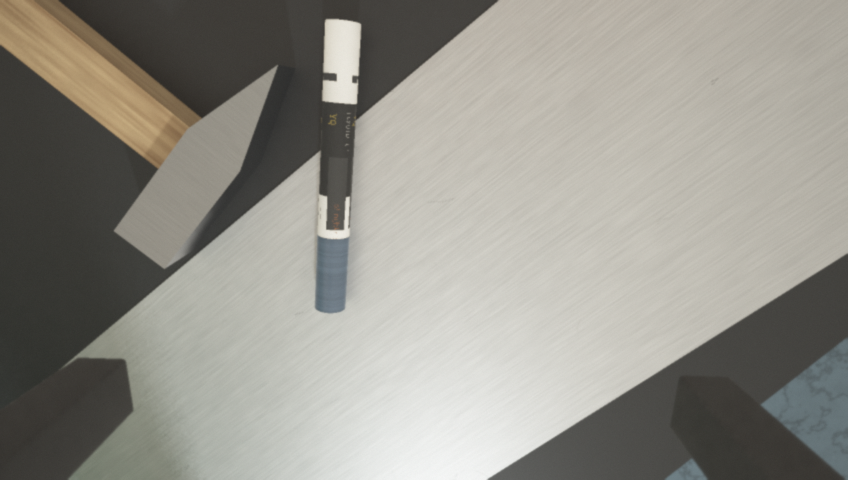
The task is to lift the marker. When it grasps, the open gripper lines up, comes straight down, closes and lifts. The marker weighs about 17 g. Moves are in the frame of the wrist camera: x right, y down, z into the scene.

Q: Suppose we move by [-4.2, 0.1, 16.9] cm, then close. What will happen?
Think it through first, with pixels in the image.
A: Open fingertips: [237, 296] and [436, 301]
Their height above the table: 0.6 cm
Way in: clear.
The fingers overlap it by 1.0 cm from their tips.
Width at the pads: 0.7 cm
Once gripped, the pads press on it head-on.
Weight: about 17 g
Center of mass: [336, 176], 6.6 cm horizontally from the middle of where it's gripped
The pads can hold that.
Answer: It's held firmly, and lifts cleanly.

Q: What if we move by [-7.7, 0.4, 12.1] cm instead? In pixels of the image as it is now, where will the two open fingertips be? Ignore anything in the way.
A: [117, 315] and [359, 322]
